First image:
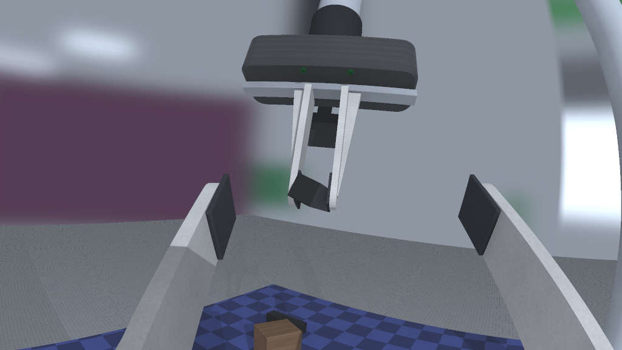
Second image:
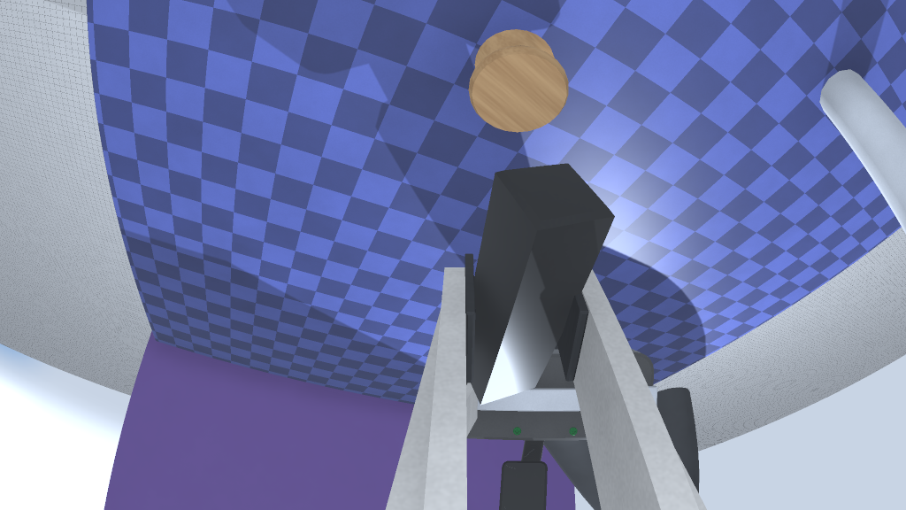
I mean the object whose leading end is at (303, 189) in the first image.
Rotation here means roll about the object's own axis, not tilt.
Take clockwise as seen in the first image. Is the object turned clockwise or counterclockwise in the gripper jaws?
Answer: Clockwise
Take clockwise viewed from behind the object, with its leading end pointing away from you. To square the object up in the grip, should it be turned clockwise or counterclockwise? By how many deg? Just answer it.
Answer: 21.5° clockwise
